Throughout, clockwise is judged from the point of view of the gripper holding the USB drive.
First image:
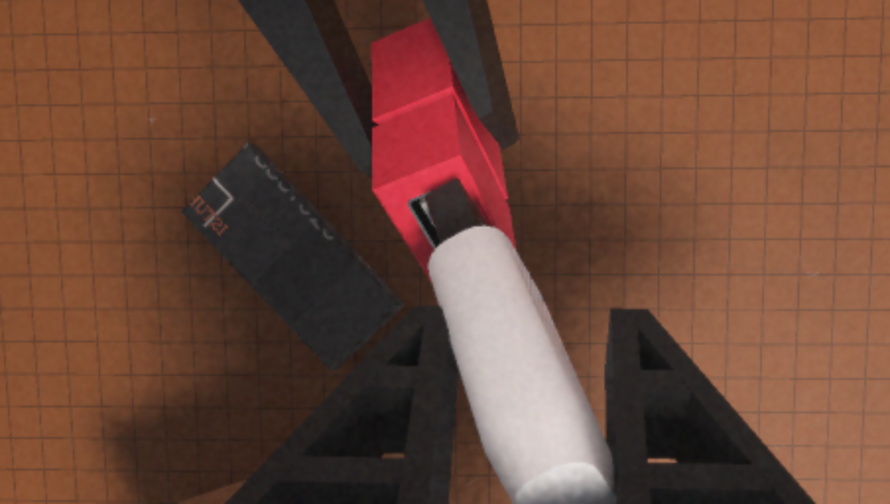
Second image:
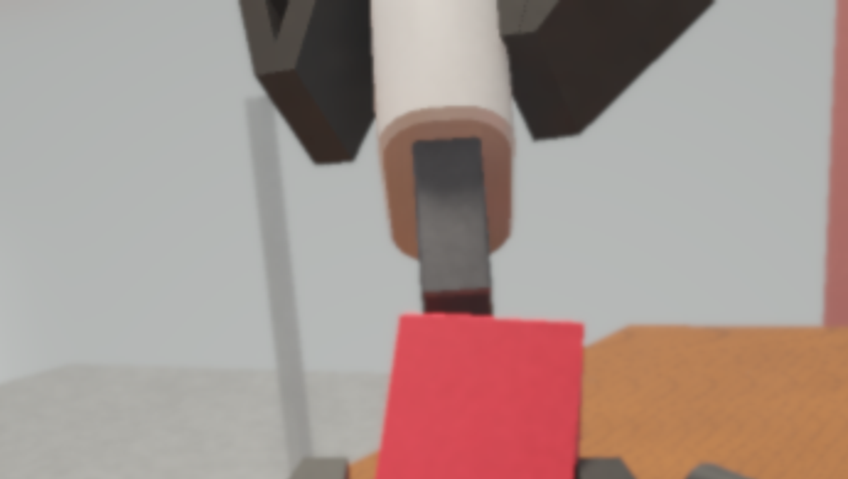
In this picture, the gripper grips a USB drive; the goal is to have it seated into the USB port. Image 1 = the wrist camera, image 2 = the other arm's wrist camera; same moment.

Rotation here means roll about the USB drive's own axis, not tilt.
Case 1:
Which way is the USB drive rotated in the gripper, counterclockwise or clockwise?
Counterclockwise
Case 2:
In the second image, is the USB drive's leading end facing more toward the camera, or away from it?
Toward
